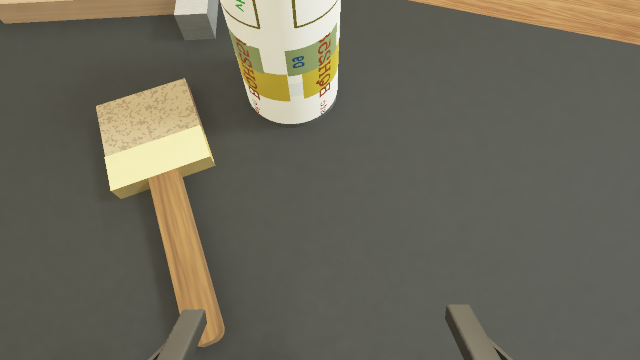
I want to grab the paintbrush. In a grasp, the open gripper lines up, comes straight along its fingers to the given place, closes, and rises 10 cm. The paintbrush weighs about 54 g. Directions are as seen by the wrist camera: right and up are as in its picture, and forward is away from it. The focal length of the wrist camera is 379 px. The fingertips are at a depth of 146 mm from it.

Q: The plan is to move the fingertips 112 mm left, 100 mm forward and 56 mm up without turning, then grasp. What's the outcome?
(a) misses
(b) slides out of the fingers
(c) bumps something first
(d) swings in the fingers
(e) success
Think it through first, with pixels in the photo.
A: Open fingertips: (80, 175) and (221, 172)
Their height above the table: 7 mm
Way in: clear.
The fingers overlap it by 10 mm from their tips.
Width at the pads: 46 mm
Once gripped, the pads press on it about 25° from head-on.
Weight: about 54 g
Center of mass: (163, 171)
The pads can hold that.
Answer: e

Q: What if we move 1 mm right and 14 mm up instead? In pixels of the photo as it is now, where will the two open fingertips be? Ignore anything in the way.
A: (208, 279) and (447, 274)

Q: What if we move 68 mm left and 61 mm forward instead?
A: (116, 276) and (284, 273)
